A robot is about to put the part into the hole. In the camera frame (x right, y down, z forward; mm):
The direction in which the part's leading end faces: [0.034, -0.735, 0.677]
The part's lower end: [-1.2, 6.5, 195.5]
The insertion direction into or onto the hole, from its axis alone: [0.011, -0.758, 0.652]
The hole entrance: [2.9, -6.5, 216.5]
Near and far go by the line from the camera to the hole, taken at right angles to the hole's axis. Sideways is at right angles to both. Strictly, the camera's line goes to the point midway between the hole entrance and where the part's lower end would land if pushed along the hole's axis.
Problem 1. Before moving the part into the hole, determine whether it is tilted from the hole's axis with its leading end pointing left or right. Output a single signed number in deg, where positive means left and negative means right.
-1
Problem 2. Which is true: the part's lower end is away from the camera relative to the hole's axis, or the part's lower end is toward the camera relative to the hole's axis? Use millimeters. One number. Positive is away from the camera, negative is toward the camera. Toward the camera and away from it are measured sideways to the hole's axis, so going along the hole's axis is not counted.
-7.5
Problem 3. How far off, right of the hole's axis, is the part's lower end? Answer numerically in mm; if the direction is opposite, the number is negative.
-3.9
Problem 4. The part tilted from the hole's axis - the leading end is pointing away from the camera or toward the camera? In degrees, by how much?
away, 2 deg
